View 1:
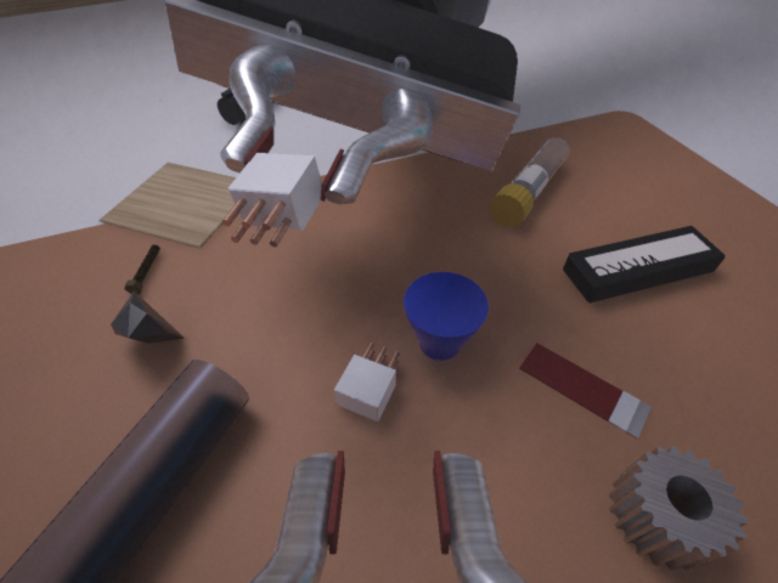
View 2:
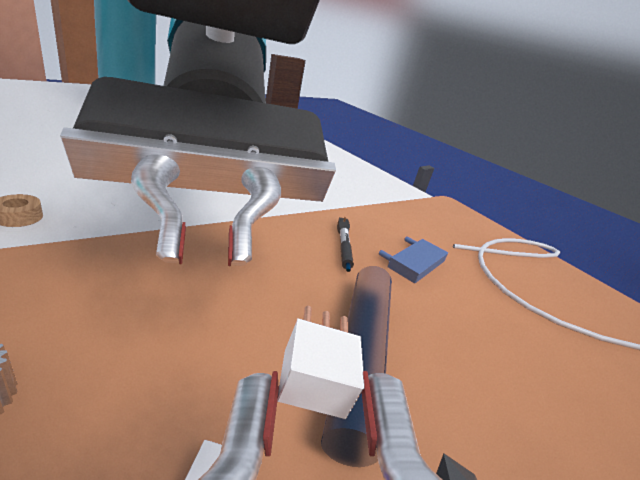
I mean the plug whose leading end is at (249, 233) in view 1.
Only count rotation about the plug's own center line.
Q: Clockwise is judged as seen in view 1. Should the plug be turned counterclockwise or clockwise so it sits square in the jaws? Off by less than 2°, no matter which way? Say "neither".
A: Clockwise
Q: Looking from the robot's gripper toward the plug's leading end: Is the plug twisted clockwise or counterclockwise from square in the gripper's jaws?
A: Clockwise
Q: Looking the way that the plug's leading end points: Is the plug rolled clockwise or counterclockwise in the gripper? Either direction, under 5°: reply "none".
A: Clockwise
